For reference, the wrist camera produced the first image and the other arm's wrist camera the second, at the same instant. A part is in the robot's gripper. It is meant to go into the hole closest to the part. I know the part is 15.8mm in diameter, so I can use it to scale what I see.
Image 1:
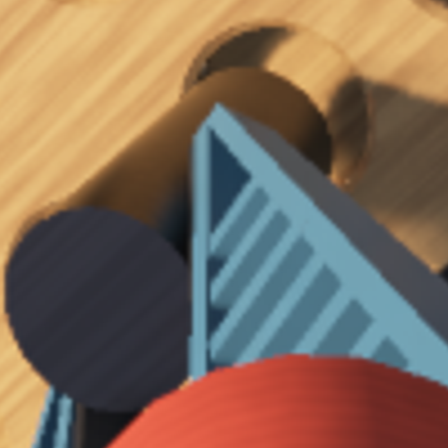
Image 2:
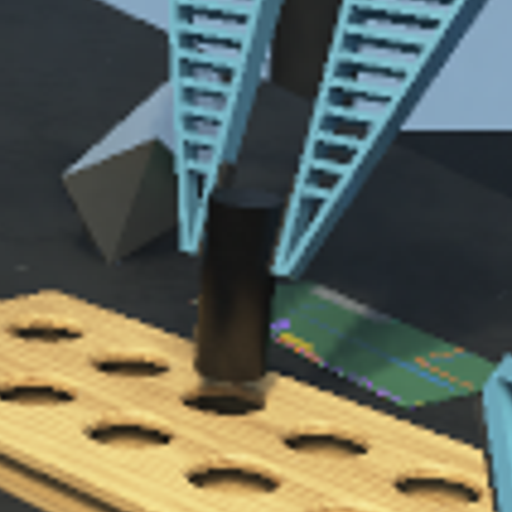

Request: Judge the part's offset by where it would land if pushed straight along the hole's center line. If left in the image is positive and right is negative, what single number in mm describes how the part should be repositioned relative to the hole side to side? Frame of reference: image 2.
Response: +0.8 mm
